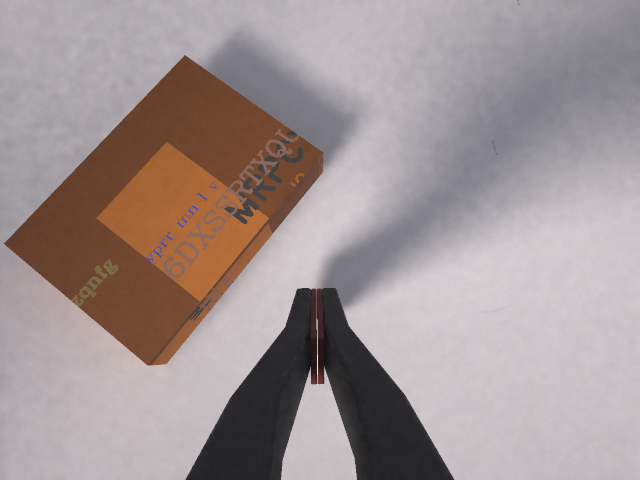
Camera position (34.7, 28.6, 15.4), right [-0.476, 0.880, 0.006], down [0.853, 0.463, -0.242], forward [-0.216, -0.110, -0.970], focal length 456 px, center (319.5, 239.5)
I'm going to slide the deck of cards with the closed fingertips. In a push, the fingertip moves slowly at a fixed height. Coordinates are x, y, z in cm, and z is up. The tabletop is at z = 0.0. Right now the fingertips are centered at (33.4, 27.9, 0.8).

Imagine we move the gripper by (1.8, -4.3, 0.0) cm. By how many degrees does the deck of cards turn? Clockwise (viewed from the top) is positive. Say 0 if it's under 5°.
23

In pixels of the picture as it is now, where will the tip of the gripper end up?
(170, 293)

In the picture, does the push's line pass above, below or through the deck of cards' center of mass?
Below it
